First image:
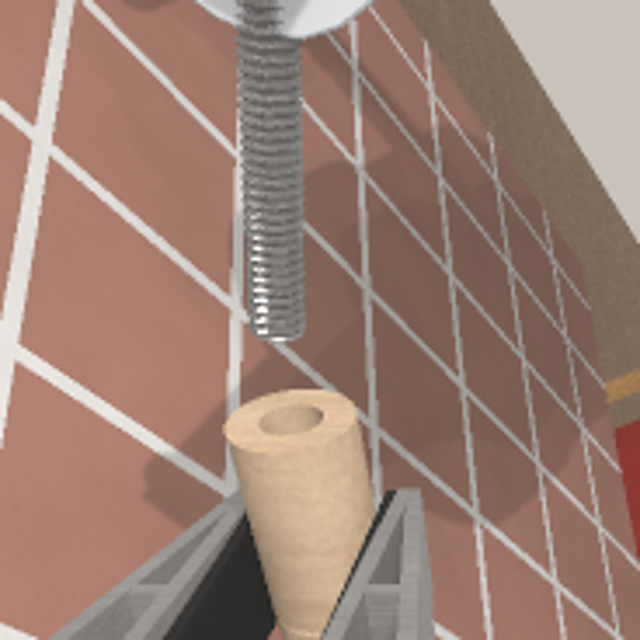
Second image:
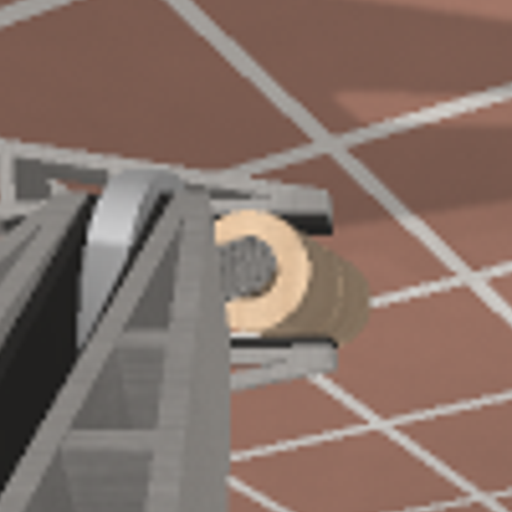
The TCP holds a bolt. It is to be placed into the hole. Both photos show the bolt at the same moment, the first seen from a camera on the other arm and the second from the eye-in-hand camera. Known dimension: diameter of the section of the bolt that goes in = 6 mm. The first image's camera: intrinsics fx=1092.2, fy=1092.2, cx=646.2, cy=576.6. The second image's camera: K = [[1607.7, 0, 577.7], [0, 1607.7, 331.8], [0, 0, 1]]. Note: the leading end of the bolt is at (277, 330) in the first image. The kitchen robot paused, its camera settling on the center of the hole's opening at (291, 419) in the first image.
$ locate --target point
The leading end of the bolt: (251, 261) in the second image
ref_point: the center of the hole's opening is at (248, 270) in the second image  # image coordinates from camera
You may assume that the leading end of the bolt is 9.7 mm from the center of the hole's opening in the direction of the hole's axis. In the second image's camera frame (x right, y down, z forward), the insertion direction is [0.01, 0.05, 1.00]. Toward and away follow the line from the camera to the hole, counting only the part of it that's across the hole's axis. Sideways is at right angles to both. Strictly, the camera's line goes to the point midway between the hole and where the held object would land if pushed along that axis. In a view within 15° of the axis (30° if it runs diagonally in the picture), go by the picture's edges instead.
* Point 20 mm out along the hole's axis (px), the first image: (250, 245)
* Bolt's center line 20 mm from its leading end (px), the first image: (271, 144)
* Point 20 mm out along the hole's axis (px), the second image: (209, 253)
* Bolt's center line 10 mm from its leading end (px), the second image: (230, 270)
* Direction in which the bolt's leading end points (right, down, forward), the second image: [0.02, -0.14, 0.99]
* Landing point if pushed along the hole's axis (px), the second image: (268, 269)
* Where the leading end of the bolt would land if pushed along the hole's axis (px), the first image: (295, 409)
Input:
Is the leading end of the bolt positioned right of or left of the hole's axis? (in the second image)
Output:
Right
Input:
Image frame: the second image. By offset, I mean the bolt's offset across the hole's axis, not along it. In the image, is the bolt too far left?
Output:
No
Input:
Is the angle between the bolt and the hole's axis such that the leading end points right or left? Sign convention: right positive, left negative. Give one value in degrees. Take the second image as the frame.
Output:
1
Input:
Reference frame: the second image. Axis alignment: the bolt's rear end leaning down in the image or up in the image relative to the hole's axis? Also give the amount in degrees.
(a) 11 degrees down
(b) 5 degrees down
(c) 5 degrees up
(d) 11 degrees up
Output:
a
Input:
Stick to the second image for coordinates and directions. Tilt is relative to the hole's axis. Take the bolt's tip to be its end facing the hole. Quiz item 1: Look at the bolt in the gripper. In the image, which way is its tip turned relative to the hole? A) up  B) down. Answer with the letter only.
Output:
A
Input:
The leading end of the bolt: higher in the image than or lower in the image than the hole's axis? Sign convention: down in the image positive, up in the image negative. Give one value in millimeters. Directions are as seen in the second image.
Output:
-0.2
